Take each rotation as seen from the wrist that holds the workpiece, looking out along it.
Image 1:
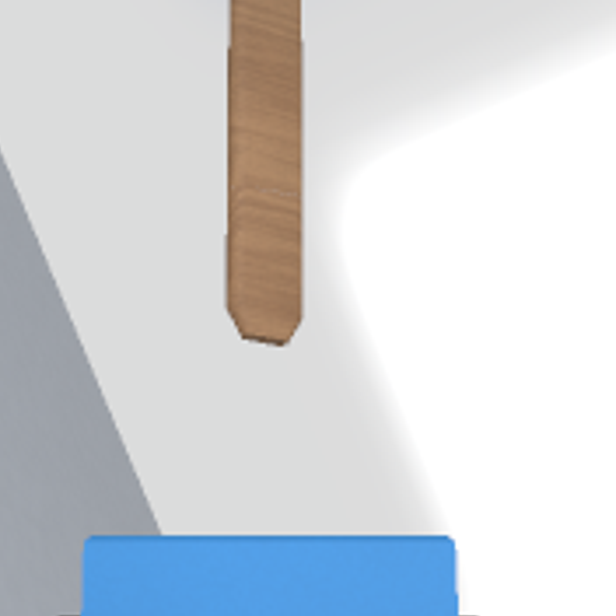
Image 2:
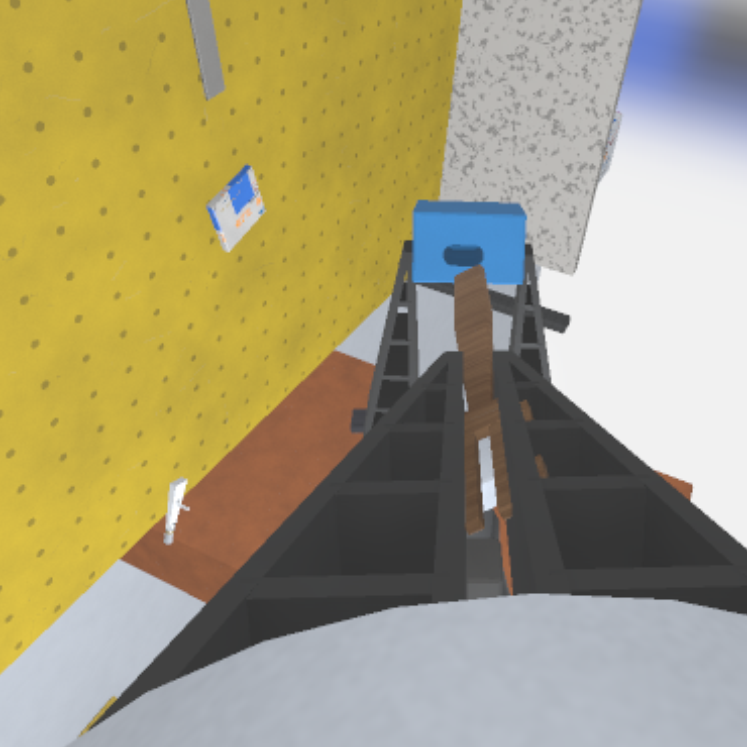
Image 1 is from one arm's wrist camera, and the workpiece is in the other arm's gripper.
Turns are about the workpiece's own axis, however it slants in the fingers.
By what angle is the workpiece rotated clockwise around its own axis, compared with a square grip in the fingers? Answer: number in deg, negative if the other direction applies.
-24
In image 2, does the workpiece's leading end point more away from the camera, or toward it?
Away
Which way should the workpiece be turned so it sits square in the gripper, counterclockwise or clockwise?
Clockwise
